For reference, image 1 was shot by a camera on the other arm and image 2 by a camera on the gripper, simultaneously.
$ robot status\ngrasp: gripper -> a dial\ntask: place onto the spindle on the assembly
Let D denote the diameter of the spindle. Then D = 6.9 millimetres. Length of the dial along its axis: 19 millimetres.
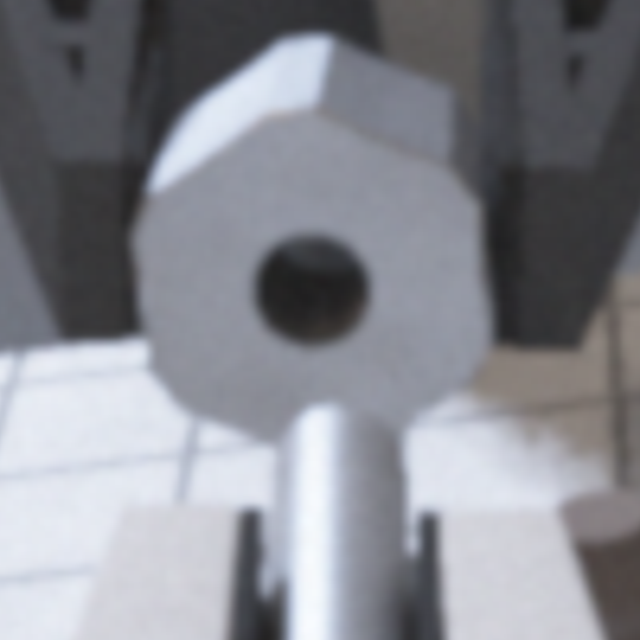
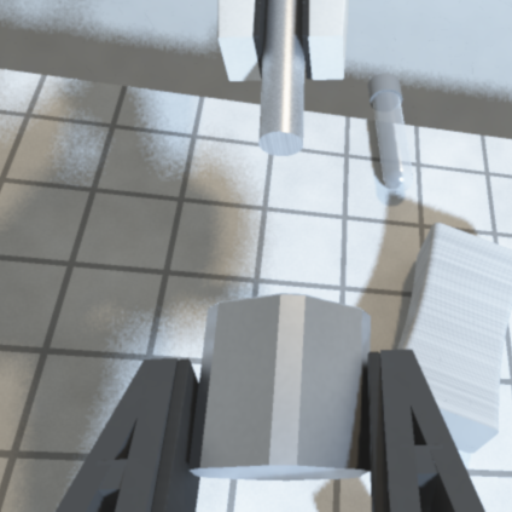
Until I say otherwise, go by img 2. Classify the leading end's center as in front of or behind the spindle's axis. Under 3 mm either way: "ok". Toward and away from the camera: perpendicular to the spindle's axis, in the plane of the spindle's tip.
ok
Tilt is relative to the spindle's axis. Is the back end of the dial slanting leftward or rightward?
It slants leftward.
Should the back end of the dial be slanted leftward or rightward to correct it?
It should be slanted rightward.
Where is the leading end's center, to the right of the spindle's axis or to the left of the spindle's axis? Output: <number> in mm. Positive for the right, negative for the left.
+1.8
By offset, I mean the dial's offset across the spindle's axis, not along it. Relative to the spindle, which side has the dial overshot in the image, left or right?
Right
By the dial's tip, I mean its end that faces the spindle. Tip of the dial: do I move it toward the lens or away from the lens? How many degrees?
Away from the lens, 2°
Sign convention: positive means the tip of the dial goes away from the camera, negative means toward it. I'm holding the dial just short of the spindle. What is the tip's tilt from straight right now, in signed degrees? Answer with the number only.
-2
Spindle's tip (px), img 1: (340, 470)
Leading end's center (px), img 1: (311, 290)
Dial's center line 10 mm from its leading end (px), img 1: (320, 244)
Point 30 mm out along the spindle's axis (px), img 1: (343, 285)
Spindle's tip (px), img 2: (281, 144)
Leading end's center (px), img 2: (289, 319)
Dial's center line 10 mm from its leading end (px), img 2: (284, 396)
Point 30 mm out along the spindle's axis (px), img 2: (275, 332)
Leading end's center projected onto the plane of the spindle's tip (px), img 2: (293, 143)
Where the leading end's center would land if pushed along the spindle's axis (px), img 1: (303, 466)
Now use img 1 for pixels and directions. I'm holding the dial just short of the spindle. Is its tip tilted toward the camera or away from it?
Toward the camera.
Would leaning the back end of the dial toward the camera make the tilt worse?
No
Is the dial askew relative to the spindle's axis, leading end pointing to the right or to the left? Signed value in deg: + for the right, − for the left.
-2
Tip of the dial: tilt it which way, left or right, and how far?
2° to the right
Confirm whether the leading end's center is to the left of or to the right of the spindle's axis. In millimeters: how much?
1.9 mm left
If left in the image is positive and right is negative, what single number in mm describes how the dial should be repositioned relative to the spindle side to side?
-1.9 mm
